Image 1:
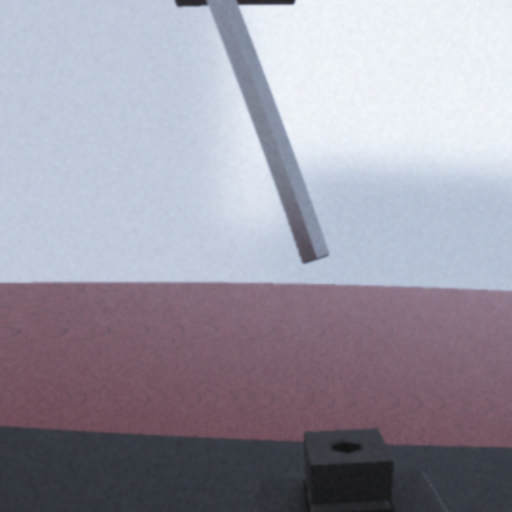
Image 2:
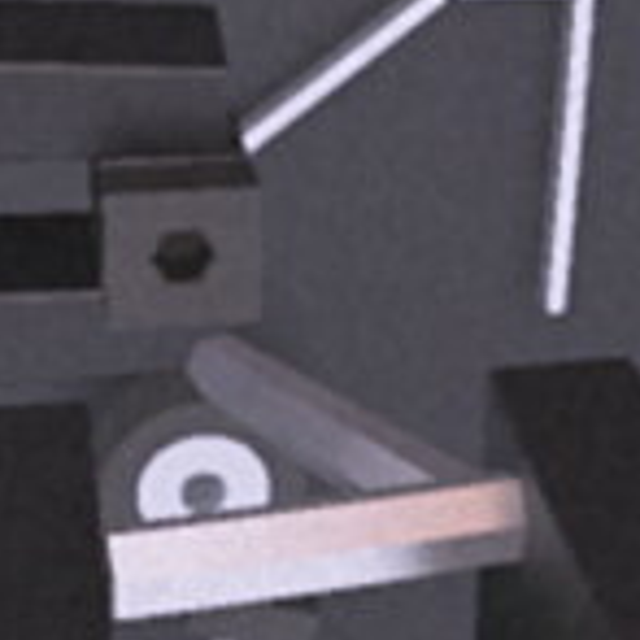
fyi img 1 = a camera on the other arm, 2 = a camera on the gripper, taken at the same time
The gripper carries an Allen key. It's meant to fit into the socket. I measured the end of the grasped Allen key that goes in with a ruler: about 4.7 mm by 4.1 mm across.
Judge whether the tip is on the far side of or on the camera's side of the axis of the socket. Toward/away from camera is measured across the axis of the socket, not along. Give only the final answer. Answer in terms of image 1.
Camera's side

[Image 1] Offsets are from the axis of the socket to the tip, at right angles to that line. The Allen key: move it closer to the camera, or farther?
Farther

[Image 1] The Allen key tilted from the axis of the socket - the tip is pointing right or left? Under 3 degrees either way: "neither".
Right

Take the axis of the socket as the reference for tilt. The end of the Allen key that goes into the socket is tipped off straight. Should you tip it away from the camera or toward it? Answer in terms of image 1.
away

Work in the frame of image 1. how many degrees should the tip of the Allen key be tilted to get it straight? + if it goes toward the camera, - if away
-6°
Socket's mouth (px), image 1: (346, 445)
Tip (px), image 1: (316, 260)
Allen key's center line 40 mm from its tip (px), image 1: (225, 12)
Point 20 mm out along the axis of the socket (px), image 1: (346, 321)
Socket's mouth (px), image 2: (183, 259)
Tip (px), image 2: (216, 365)
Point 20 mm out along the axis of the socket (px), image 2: (208, 362)
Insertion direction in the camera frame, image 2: [-0.03, -0.30, 0.95]
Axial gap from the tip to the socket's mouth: 29.4 mm
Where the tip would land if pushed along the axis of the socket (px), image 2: (178, 212)
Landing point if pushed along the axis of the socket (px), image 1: (319, 447)
